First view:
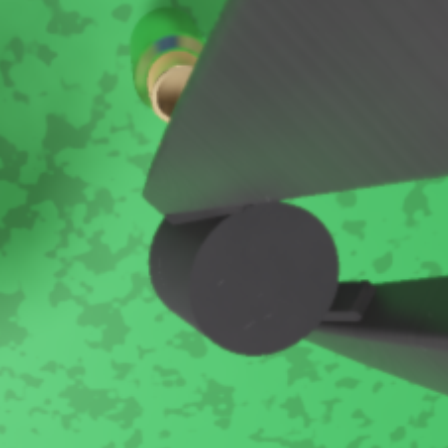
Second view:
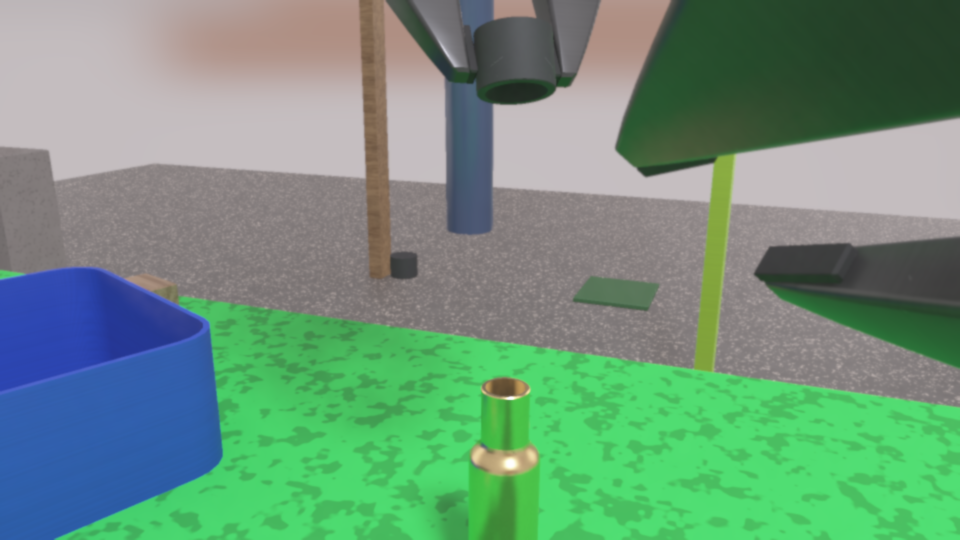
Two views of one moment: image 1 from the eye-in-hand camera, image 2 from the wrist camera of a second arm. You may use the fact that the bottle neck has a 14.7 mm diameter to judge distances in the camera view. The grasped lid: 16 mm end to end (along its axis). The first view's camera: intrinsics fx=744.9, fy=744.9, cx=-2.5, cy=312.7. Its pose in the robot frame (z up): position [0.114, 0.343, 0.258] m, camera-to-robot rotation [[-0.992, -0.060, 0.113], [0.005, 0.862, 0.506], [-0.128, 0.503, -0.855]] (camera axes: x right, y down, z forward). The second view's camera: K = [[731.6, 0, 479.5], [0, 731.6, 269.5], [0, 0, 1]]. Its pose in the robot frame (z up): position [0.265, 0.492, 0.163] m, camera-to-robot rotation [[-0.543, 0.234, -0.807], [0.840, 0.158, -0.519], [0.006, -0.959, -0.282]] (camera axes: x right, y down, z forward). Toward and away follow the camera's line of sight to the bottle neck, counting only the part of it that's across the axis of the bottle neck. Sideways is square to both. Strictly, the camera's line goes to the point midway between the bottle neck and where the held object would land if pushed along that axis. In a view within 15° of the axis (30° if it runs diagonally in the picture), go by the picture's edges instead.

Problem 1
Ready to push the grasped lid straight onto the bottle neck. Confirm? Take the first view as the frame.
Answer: No. Tilt the grasped lid's back end 20° left and 8° farther from the camera, pivoting on its leading end. Move the grasped lid 2.6 mm right and 1.9 mm closer to the camera. Then guide it straight on.
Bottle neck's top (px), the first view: (181,95)
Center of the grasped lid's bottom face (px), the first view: (213,256)
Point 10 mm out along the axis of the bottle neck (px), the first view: (184,106)
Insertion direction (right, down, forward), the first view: [0.13, -0.50, 0.85]
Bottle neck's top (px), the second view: (505,387)
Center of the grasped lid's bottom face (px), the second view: (516,93)
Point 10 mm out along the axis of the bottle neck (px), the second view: (506,356)
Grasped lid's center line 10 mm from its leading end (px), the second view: (514,55)
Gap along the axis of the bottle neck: 85.7 mm
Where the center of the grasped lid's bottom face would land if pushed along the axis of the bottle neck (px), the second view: (510,391)
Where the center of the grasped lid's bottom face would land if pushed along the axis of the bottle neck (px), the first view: (172,106)
